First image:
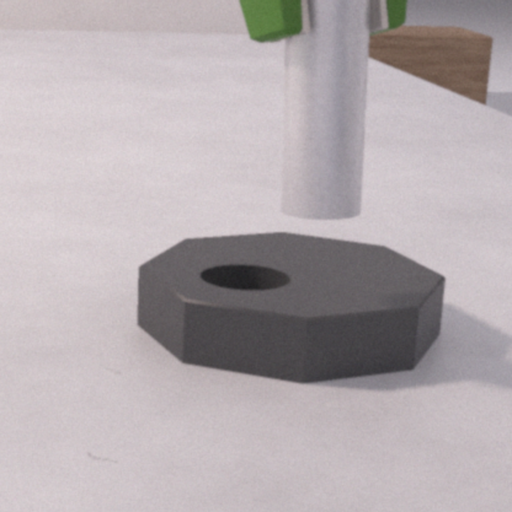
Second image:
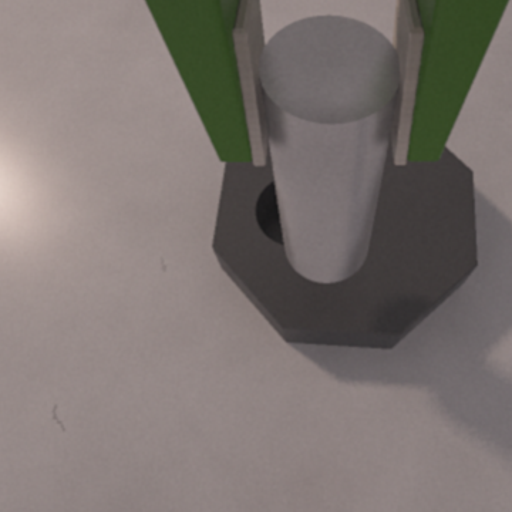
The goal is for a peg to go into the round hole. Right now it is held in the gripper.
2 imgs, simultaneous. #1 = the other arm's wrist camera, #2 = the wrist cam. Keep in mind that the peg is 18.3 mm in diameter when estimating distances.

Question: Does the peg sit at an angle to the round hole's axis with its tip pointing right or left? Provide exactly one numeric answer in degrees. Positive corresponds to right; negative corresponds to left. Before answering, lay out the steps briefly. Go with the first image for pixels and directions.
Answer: Tip at [320, 211]
30 mm back along its center line: [325, 77]
If it were straight, that would be at [329, 77]
The difference has a component of 4.2 px left
At about 4.56 px/mm, that's 4.2 / 4.56 = 0.9 mm
Its rear end leans asin(0.9 / 30) = 2° that way, so its tip points right
=> 2
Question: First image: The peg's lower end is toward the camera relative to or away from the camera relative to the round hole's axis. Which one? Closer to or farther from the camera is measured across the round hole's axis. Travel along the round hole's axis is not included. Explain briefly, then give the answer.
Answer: The first image: tip at [320, 211], round hole at [245, 277]
The second image: tip at [326, 244], round hole at [295, 209]
Let g be the gap along the axis, d the offset away from the first image's camera, and s the offset to the right in the first image
s ≈ 16.6 mm
In the first image it looks 15.8 mm out along the axis: 0.96 g + 0.28 d - 0.01 s = 15.8
In the second image it looks 6.3 mm across the axis (right is positive): 0.58 d + 0.81 s = 6.3
Solving: g = 20.2 mm, d = -12.3 mm
=> Toward
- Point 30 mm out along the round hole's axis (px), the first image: [251, 153]
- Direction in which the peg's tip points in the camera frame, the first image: [-0.02, 0.95, 0.31]
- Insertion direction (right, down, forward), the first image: [-0.05, 0.94, 0.33]
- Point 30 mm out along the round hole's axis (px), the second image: [291, 144]
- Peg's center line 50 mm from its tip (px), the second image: [330, 76]
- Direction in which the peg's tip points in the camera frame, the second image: [-0.04, 0.40, 0.92]
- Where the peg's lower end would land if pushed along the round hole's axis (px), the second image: [324, 276]
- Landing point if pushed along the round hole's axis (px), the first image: [314, 296]
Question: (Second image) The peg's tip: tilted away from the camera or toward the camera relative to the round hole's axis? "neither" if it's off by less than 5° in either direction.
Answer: neither
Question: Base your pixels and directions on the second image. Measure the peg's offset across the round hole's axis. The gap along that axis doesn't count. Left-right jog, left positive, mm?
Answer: 7.3 mm
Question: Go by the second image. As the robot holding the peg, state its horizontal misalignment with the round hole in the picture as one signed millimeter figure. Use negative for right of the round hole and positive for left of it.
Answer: -7.3 mm
